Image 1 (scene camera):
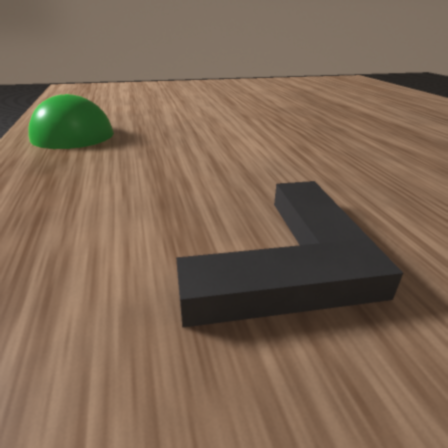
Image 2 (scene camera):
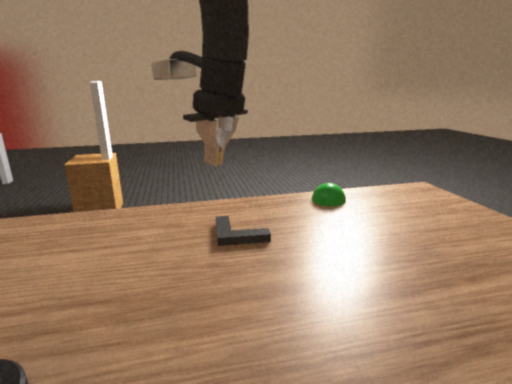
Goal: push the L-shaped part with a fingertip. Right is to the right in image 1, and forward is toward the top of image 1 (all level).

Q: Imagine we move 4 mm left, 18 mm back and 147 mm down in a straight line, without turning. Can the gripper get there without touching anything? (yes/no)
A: no
